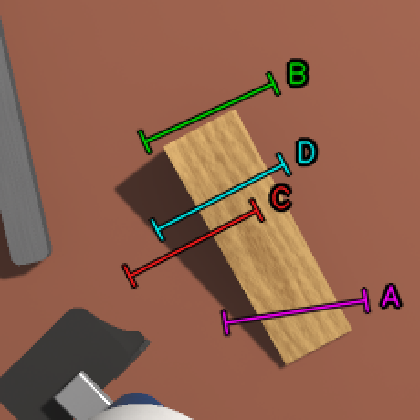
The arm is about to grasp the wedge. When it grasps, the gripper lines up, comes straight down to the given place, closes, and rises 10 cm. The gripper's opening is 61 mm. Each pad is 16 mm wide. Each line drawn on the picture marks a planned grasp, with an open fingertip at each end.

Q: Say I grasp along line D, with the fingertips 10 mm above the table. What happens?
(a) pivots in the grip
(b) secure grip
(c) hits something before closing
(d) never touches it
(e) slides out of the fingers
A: b
